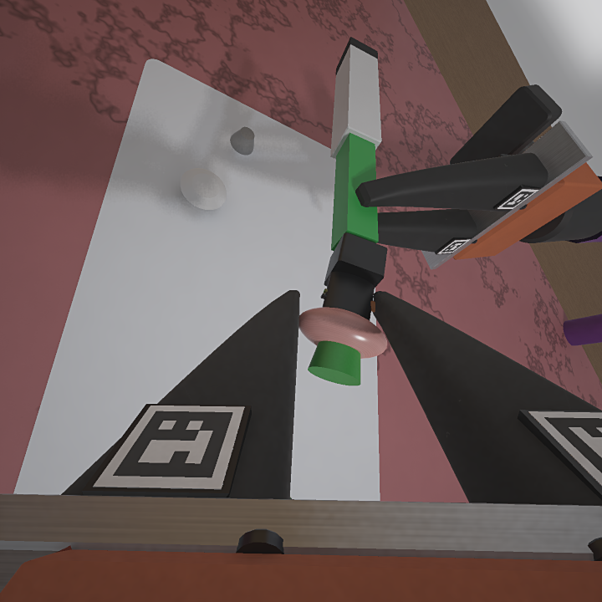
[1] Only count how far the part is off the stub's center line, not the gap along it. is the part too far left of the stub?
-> no
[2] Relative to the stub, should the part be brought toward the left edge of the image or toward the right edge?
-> It should be brought toward the left edge.
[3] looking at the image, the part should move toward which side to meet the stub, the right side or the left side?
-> the left side
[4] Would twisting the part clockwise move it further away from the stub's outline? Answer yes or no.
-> No
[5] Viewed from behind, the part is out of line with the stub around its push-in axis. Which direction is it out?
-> Counterclockwise
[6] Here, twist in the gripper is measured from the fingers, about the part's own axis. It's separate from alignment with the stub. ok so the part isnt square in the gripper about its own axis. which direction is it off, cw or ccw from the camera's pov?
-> cw
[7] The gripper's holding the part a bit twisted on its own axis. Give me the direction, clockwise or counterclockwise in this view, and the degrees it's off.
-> Clockwise, 15°
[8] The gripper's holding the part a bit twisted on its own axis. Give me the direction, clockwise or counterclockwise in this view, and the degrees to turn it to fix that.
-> Counterclockwise, 15°
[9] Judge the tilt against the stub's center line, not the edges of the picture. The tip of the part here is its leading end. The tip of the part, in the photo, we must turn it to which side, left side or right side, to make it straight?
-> left
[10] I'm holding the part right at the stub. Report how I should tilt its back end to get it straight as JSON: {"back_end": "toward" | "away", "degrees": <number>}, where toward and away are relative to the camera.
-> {"back_end": "away", "degrees": 4}
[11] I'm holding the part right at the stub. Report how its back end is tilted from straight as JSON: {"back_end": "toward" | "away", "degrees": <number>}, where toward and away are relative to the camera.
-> {"back_end": "toward", "degrees": 4}
